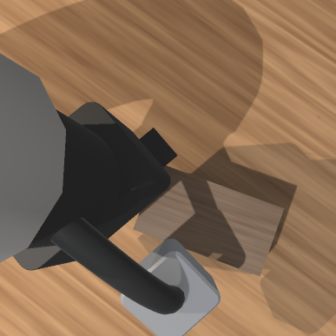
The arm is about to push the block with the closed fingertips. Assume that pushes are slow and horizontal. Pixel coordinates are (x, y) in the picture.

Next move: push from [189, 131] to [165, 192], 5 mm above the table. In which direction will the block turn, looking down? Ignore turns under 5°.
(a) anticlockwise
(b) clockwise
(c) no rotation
a
